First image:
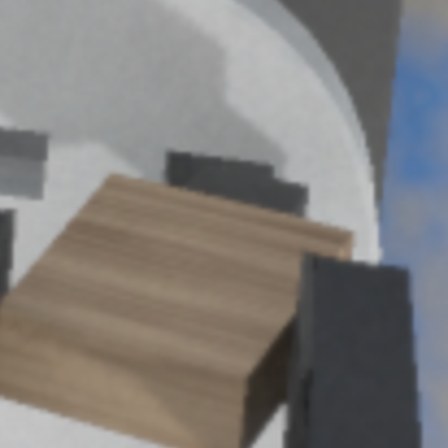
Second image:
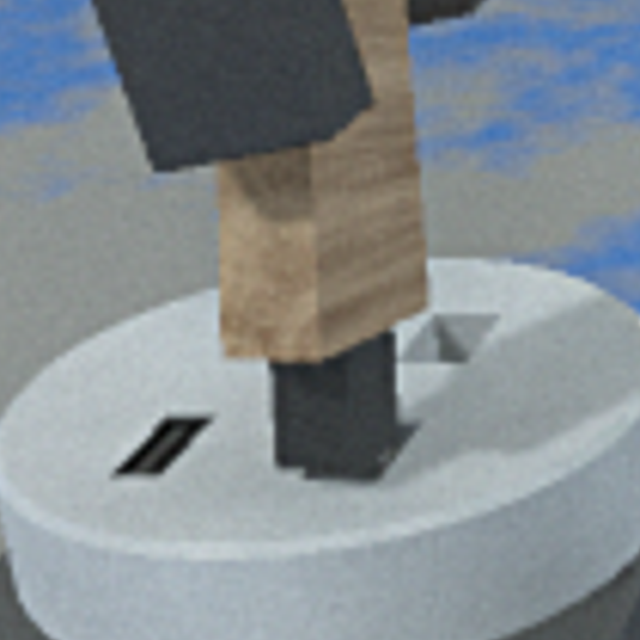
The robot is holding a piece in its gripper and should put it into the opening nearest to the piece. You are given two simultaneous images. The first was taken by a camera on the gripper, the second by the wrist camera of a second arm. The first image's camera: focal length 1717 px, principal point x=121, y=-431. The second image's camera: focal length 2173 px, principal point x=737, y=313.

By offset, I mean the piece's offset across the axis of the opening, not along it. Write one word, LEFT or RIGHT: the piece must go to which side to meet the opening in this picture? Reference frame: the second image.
RIGHT
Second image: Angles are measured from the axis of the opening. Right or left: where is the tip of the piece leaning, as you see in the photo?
left
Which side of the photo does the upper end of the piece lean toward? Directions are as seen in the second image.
The right.
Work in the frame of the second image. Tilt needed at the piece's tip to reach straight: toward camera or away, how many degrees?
Away, 13°
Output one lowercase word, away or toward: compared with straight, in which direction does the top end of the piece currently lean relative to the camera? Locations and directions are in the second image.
away
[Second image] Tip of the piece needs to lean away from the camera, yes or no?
Yes
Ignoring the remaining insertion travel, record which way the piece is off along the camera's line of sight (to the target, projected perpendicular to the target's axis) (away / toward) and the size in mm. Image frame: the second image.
Toward, 3.7 mm
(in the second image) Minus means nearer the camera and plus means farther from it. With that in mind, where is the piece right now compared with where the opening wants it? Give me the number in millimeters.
-3.7 mm
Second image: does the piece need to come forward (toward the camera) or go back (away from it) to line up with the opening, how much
back, 3.7 mm
